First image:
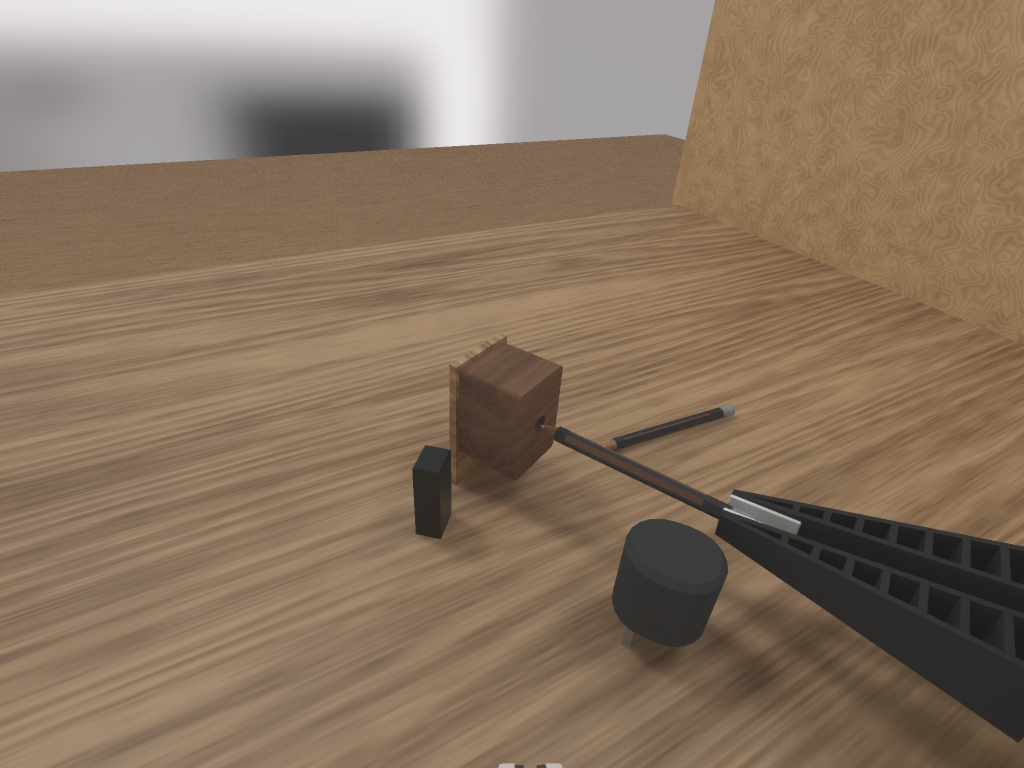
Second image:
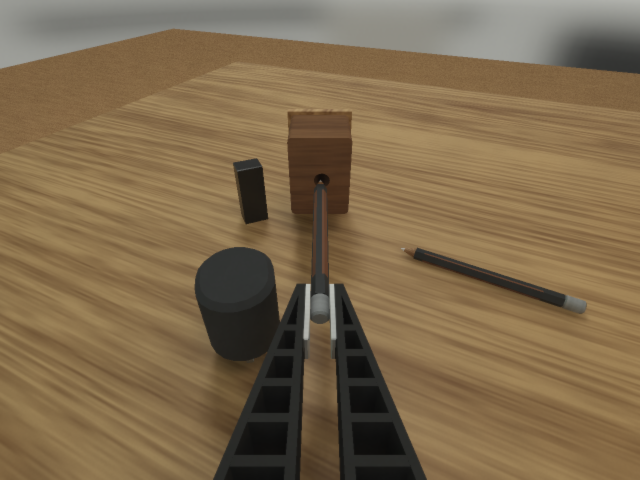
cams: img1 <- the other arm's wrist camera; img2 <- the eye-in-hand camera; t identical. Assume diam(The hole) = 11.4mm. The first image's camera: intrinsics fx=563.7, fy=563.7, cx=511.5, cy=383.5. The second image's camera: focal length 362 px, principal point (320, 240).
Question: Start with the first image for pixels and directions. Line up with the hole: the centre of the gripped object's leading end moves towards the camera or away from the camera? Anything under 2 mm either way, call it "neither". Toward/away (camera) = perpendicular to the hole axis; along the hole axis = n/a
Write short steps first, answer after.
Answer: The first image: leading end at (540, 425), hole at (539, 424)
The second image: leading end at (320, 180), hole at (321, 180)
Let g be the gap along the axis, d the offset away from the first image's camera, and s the offset downward in the first image
s ≈ 0.2 mm
In the first image it looks 0.8 mm out along the axis: 0.92 g + 0.38 d = 0.8
In the second image it looks -1.0 mm across the axis (right is positive): 0.74 d - 0.67 s = -1.0
Solving: g = 1.4 mm, d = -1.2 mm
So: neither
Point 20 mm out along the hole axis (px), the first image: (569, 438)
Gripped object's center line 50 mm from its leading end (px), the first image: (618, 462)
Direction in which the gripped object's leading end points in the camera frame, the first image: [-0.81, -0.36, 0.45]
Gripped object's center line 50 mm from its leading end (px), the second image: (320, 222)
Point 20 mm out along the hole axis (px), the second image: (321, 195)
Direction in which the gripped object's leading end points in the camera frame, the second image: [0.00, -0.63, 0.77]
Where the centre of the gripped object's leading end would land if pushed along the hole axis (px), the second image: (320, 179)
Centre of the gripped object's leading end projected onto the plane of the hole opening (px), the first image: (538, 424)
